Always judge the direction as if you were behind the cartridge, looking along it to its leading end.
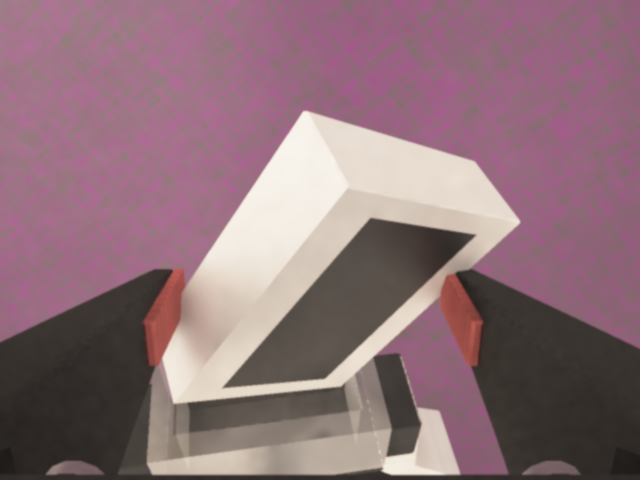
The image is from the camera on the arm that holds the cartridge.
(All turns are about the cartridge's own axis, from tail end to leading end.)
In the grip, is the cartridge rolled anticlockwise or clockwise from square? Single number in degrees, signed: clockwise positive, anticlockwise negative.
-25
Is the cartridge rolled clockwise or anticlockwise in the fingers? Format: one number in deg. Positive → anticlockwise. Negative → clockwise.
25
